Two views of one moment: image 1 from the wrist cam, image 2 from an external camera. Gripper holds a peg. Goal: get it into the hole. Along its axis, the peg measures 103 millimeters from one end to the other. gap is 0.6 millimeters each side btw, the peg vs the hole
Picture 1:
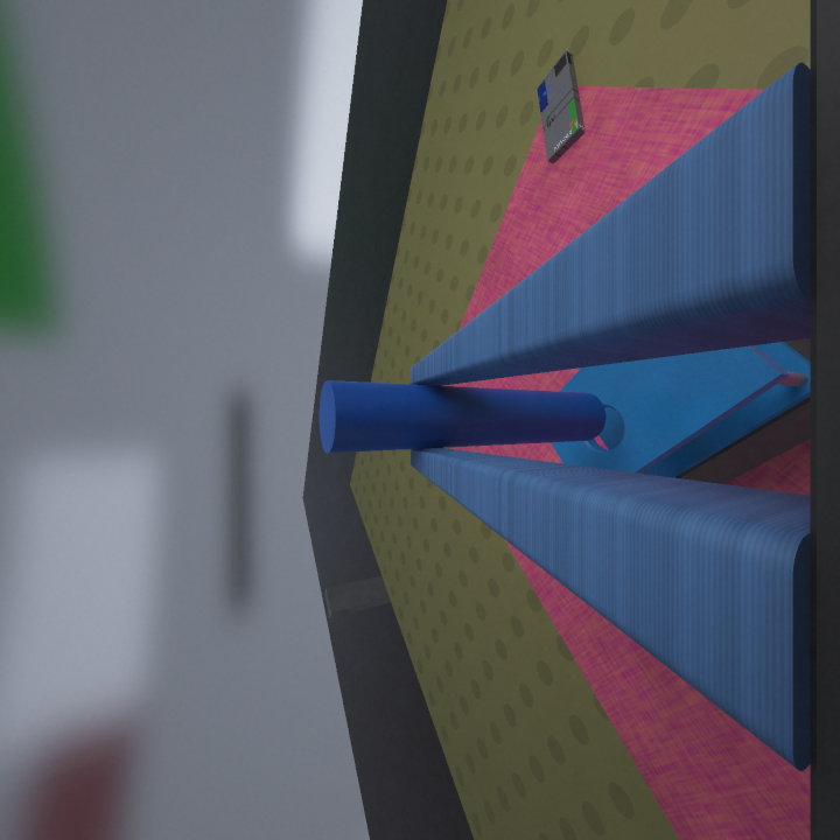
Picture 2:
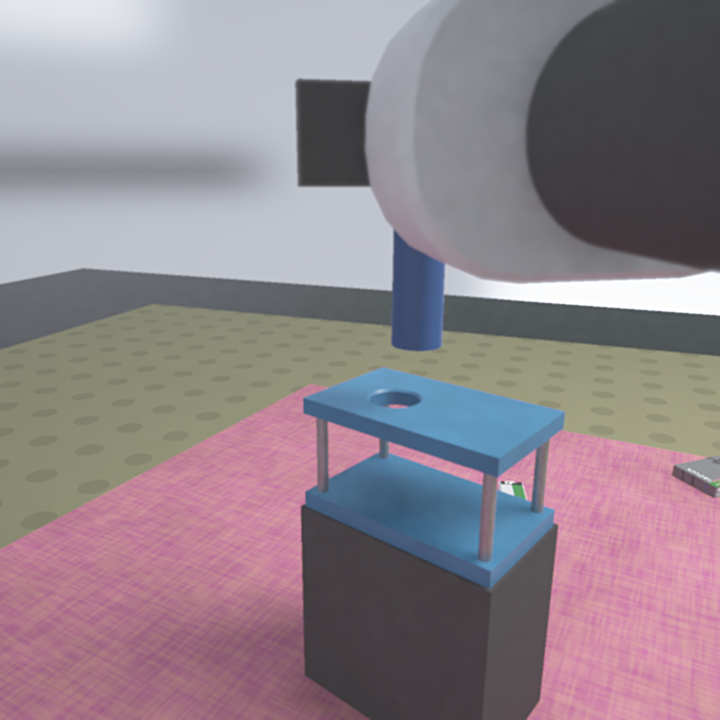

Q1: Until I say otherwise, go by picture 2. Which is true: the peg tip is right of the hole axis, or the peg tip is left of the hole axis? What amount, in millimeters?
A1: 8.1 mm right
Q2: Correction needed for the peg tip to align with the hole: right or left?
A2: Left
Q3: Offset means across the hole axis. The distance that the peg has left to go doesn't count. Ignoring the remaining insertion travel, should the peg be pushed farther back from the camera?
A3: Yes.
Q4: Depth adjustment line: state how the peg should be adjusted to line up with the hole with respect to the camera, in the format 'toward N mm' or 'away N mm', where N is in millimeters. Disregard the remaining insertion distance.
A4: away 8.2 mm
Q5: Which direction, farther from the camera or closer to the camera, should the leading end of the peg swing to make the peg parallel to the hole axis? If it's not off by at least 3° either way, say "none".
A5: none
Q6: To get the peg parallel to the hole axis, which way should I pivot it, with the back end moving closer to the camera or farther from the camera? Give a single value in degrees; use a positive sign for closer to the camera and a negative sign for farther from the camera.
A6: 0
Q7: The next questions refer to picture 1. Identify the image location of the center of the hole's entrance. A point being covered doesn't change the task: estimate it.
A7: [601, 428]
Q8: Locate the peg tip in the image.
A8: [583, 416]
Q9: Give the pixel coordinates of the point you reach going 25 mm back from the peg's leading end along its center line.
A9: [538, 416]
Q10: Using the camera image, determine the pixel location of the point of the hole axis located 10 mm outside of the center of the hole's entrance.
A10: [587, 429]
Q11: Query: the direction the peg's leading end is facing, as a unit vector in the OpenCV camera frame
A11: [0.88, 0.00, 0.47]
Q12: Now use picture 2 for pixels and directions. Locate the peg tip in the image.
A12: [416, 344]
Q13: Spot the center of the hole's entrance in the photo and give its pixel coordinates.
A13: [394, 397]
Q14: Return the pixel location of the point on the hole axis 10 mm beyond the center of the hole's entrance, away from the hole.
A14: [395, 374]
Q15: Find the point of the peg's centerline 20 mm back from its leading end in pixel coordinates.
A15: [417, 293]
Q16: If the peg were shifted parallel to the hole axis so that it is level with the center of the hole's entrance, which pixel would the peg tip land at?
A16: [414, 405]
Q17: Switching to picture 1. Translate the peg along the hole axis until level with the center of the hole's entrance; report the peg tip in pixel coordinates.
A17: [622, 416]
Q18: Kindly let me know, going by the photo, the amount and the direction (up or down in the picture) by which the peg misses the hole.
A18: Up, 5.3 mm
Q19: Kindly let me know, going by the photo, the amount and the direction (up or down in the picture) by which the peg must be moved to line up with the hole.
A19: Down, 5.3 mm
